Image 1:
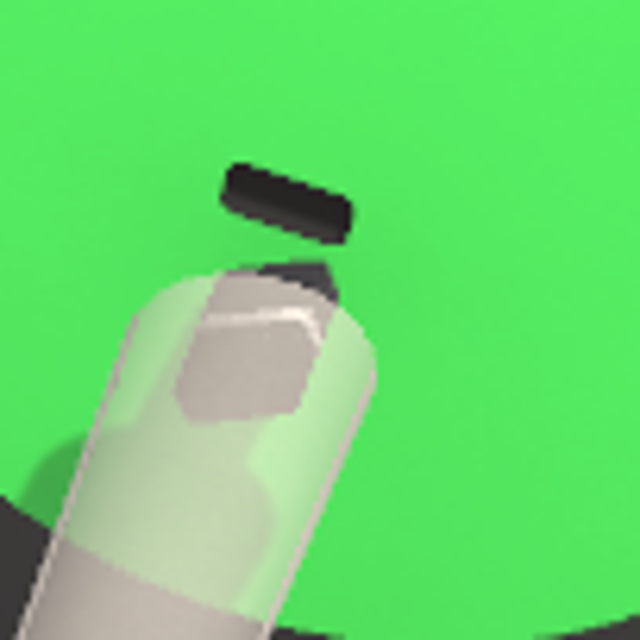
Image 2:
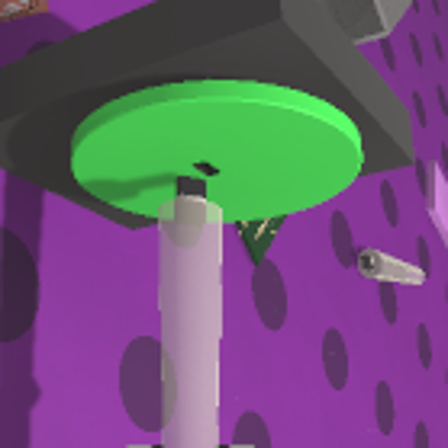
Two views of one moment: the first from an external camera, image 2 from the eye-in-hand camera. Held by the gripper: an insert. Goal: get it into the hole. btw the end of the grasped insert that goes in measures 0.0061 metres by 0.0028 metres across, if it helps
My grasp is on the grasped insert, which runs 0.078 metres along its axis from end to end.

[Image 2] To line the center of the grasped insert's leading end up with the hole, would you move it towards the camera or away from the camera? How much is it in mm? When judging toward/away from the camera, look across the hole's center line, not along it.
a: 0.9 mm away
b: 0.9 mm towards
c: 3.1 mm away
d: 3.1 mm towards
d
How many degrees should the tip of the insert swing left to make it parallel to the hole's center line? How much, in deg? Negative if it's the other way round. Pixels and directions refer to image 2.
0
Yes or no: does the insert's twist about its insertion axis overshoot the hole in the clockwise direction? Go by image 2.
No
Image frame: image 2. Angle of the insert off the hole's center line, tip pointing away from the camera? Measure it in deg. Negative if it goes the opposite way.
-1
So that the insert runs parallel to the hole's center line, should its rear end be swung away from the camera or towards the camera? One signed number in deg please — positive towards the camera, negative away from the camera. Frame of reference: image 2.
1
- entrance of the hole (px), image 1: (287, 204)
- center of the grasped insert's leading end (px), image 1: (279, 284)
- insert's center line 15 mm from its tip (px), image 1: (208, 467)
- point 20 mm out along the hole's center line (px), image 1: (184, 443)
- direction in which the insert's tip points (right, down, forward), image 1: [0.38, -0.62, 0.69]
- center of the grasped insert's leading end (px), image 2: (190, 179)
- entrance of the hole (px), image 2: (206, 168)
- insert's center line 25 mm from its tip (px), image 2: (190, 298)
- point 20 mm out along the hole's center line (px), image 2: (207, 263)
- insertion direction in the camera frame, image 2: [0.00, -0.96, 0.29]
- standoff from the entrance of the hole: 1.0 mm
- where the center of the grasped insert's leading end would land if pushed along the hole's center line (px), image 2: (190, 175)
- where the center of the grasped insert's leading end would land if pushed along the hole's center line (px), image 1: (284, 273)
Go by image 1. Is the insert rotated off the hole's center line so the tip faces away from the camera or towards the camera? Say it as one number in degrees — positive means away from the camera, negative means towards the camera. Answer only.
-1
